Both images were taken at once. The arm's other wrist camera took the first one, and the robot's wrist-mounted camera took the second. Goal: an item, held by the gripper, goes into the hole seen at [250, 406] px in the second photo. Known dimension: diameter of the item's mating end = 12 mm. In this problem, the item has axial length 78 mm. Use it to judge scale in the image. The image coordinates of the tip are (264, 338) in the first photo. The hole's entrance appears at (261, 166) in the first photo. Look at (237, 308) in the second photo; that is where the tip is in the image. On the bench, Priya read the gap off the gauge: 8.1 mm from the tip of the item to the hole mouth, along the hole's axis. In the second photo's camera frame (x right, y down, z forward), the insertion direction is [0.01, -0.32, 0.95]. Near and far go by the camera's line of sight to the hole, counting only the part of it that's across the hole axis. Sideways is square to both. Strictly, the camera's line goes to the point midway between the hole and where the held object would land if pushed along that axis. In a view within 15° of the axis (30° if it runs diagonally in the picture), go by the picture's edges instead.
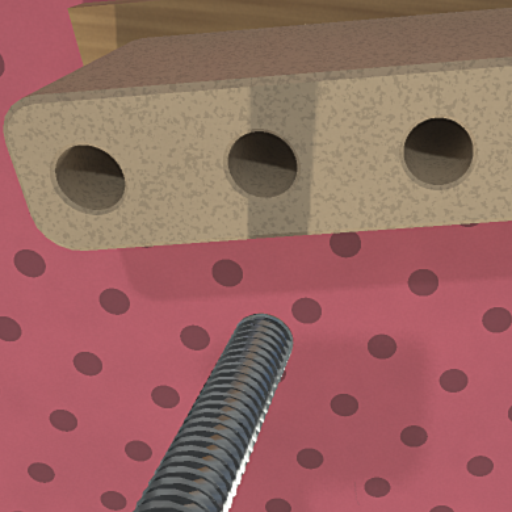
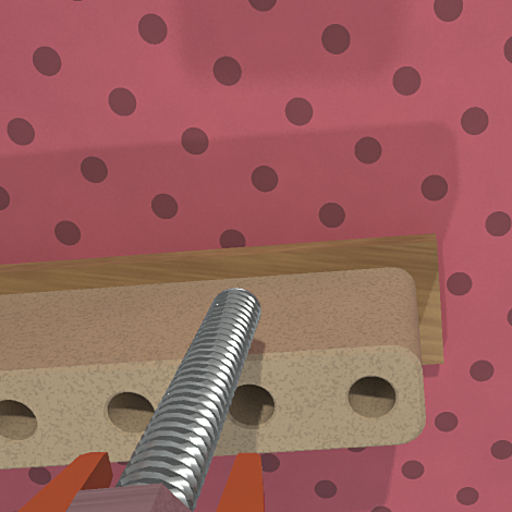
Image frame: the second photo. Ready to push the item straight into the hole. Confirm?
Not yet. Swing the item's rear end 3° to the left, pivoting on its tip. Move the item 13 mm to the right and 30 mm away from the viewer. Then slide it straight in.
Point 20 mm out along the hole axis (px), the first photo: (238, 207)
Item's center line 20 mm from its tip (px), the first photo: (237, 395)
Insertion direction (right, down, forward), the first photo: [0.01, -0.47, 0.88]
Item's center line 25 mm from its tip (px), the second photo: (213, 364)
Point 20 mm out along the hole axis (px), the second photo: (231, 453)
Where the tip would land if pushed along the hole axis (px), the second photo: (245, 295)
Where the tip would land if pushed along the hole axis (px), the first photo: (272, 317)
